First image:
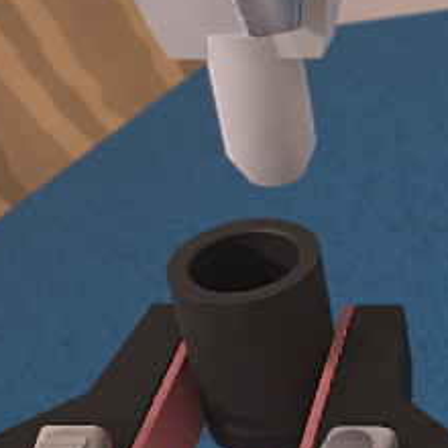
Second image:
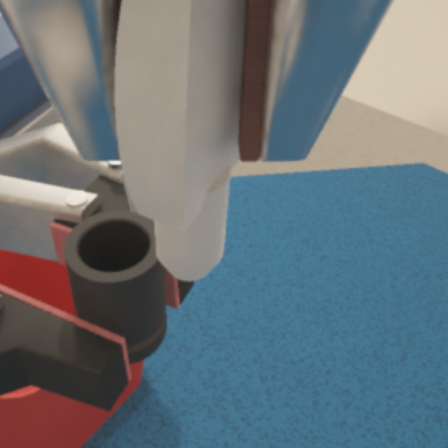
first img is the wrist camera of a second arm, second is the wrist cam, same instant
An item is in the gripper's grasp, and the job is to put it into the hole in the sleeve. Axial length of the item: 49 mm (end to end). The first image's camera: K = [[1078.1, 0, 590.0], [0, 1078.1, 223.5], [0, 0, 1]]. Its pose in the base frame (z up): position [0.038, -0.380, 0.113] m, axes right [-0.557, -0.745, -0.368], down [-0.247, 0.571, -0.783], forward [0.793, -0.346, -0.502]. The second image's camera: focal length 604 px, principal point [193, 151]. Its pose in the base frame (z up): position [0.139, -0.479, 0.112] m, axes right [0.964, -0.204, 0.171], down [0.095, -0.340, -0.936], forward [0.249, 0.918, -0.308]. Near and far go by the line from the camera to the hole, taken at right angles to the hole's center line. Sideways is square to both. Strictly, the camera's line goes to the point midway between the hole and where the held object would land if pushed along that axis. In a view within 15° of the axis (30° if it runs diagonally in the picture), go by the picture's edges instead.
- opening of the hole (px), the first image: [244, 258]
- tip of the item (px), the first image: [276, 172]
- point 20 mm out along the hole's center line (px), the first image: [207, 94]
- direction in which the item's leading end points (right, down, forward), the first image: [0.01, 0.85, 0.52]
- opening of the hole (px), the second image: [113, 244]
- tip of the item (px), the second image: [188, 264]
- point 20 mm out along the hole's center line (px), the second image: [102, 147]
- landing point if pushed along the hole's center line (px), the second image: [189, 275]
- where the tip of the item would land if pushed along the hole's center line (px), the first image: [280, 191]
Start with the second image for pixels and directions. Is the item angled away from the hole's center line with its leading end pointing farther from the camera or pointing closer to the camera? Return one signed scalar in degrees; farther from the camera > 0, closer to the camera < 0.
+1
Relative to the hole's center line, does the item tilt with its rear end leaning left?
no
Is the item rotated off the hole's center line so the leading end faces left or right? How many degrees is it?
2° left
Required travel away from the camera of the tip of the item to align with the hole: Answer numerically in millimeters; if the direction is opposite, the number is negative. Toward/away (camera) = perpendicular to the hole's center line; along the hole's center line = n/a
+8.1
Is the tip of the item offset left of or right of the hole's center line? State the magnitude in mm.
11.7 mm right
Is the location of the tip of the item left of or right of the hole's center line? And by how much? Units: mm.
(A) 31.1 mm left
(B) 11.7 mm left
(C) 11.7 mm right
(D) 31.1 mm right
C
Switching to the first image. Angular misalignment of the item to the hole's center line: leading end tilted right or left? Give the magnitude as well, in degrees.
0°
